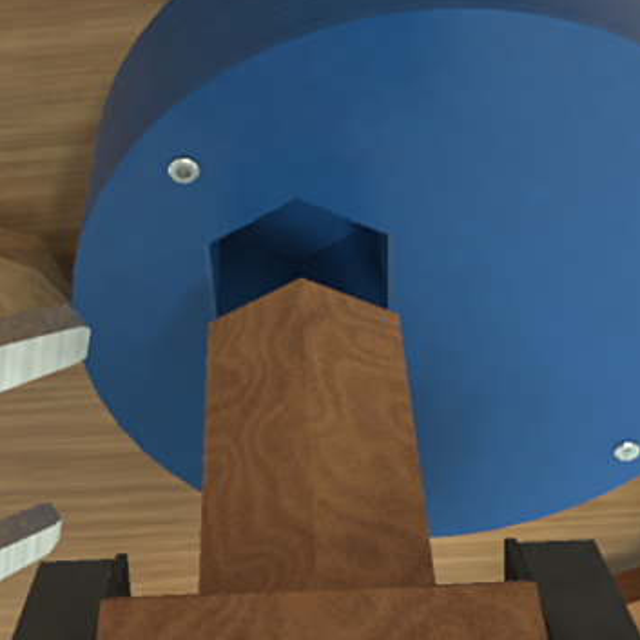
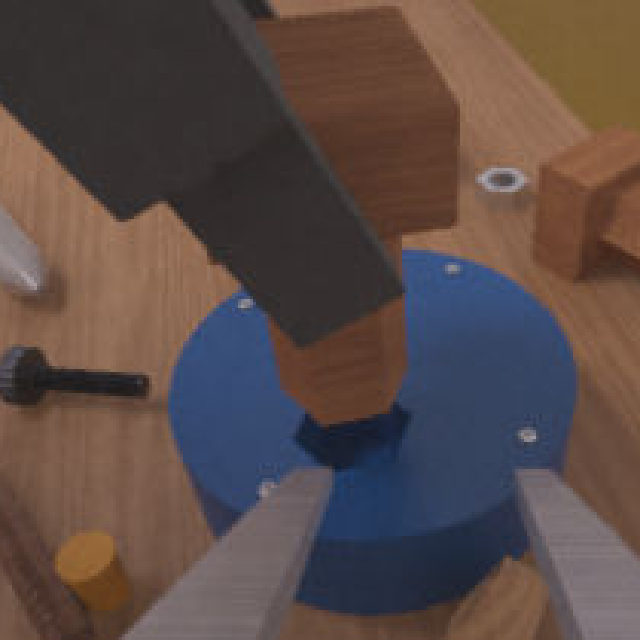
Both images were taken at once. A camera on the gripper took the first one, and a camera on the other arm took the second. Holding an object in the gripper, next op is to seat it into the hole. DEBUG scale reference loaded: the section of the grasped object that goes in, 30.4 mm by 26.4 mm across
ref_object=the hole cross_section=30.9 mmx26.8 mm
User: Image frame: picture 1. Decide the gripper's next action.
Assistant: It's lined up and straight, so slide it straight in.
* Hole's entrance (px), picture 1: [300, 281]
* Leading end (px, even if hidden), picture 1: [305, 354]
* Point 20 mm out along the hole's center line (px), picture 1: [304, 376]
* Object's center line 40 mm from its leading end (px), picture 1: [317, 595]
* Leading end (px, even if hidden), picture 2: [346, 381]
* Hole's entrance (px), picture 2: [352, 424]
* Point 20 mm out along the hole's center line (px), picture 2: [344, 368]
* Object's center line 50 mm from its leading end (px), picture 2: [322, 199]
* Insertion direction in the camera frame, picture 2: [0.02, 0.71, 0.71]
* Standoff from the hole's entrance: 15.7 mm
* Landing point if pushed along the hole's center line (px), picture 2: [352, 424]
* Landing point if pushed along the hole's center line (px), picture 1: [301, 281]
